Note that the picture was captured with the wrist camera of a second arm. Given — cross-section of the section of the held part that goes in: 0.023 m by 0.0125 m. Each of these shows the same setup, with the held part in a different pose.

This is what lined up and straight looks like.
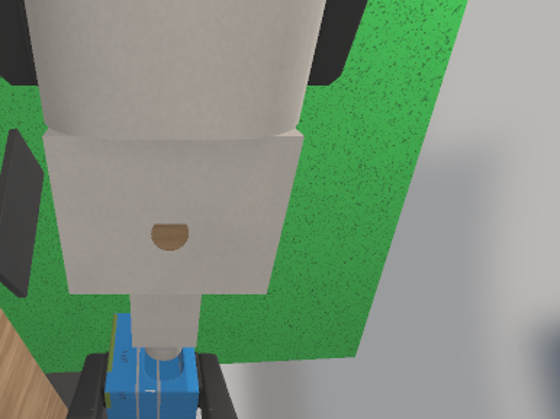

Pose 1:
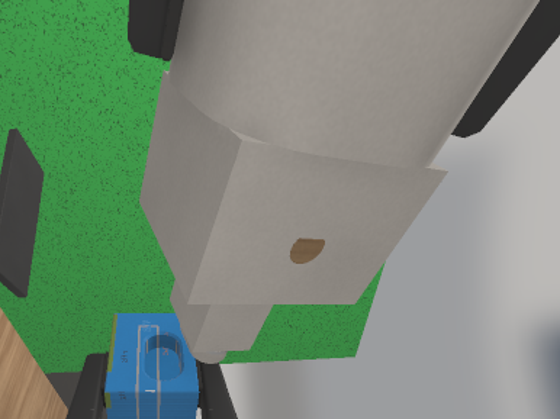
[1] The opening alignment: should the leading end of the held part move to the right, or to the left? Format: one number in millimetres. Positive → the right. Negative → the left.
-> -13.1
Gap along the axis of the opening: 7.8 mm

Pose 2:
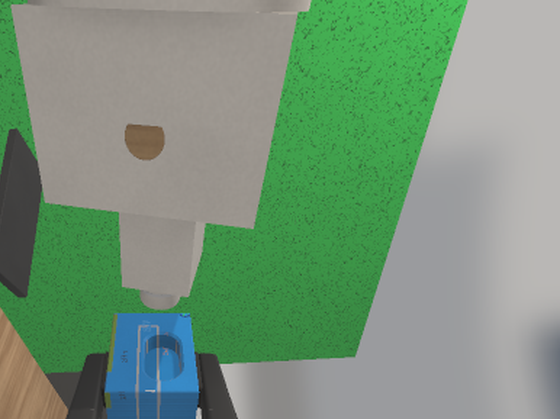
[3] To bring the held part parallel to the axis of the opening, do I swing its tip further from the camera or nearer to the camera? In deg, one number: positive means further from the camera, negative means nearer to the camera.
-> -0.4
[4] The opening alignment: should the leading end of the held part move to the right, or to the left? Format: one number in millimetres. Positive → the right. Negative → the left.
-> 0.2
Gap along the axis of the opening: 25.0 mm

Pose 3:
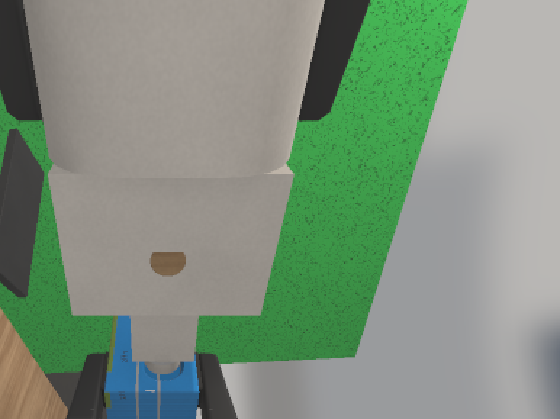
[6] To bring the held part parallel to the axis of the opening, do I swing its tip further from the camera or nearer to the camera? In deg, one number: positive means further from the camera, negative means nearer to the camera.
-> -0.1
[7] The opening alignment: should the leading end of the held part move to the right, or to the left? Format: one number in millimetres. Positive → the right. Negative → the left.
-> 0.2
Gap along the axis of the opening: 1.4 mm

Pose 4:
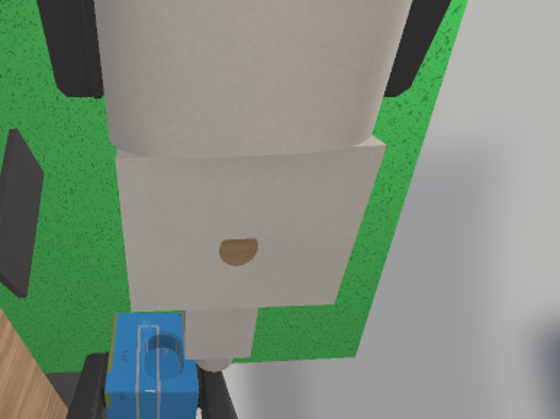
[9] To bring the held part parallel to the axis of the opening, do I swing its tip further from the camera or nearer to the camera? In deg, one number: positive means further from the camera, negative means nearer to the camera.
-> -0.6
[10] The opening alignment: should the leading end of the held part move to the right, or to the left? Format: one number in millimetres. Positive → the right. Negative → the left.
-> -16.6
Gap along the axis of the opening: 6.6 mm
